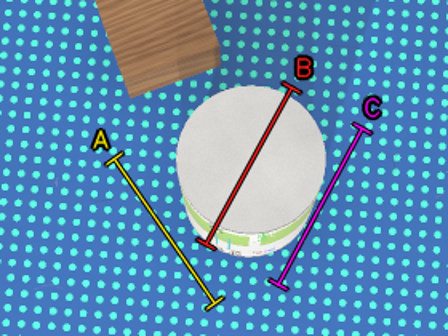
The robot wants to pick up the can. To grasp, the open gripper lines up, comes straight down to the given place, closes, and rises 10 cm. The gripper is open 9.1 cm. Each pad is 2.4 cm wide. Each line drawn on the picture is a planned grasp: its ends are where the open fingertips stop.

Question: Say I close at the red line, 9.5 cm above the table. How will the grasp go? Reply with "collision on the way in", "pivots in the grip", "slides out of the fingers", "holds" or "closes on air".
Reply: holds
